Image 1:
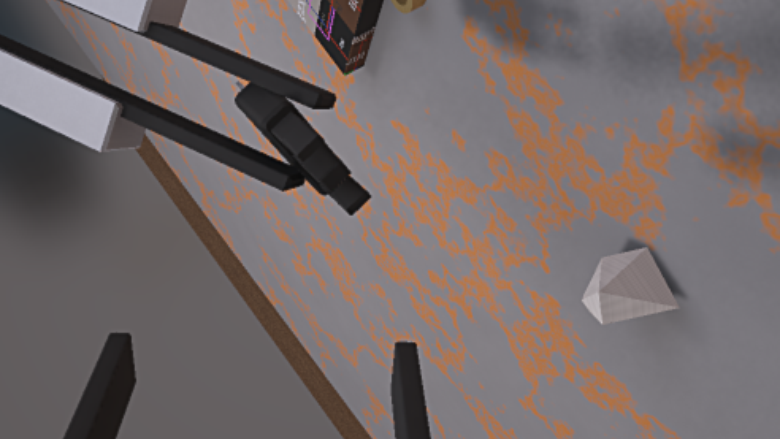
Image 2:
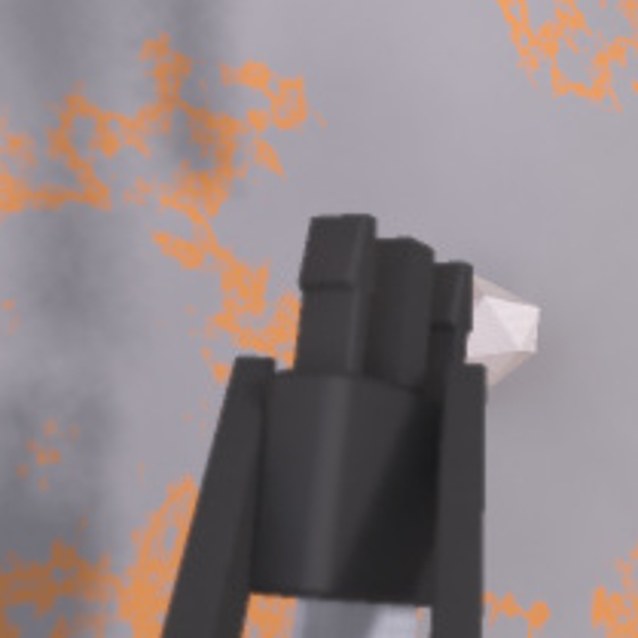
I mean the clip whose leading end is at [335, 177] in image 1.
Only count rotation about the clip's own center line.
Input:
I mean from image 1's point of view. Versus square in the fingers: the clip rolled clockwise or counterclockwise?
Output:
clockwise
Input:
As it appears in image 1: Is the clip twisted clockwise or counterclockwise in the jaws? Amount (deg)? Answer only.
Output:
29° clockwise
